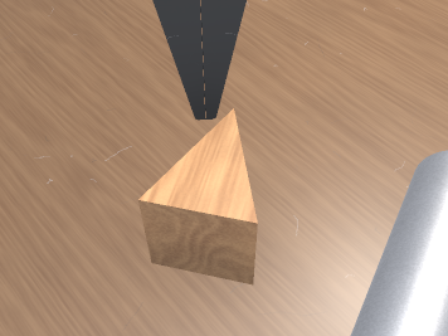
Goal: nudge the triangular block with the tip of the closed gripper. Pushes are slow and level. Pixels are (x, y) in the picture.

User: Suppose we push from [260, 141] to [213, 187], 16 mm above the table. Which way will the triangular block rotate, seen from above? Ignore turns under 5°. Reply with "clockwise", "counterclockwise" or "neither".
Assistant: counterclockwise
